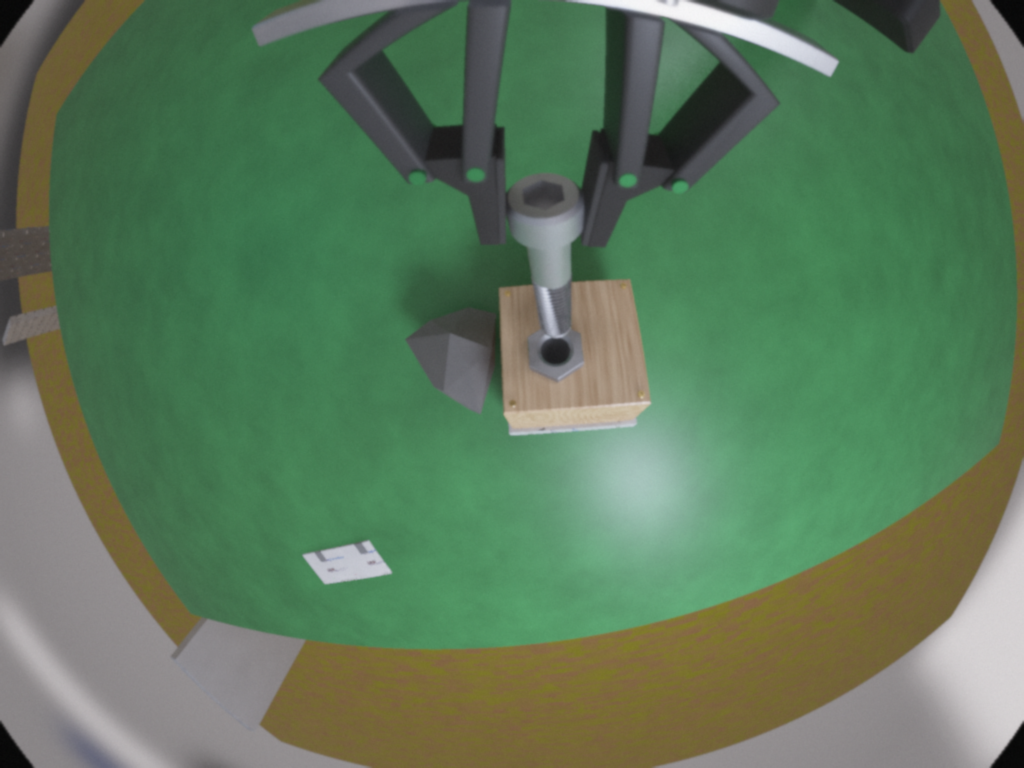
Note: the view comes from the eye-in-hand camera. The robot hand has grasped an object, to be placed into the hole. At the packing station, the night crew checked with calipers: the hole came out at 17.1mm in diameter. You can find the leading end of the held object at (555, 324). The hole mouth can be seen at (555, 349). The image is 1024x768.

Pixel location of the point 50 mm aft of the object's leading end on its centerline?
(550, 261)
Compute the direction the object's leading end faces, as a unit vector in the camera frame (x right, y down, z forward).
[0.14, 0.34, 0.93]
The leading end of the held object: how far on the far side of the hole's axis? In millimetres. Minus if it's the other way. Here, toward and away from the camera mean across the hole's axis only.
1.0
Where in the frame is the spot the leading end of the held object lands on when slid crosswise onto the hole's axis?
(555, 326)
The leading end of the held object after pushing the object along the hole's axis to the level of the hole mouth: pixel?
(555, 347)
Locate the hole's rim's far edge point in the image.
(555, 335)
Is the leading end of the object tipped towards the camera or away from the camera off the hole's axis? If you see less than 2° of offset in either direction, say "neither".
towards
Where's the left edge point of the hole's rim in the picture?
(540, 348)
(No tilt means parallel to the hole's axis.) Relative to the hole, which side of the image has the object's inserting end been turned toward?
Right
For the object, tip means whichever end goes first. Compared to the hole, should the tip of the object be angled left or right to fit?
Left.
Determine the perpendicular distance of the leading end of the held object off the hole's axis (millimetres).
1.0 mm
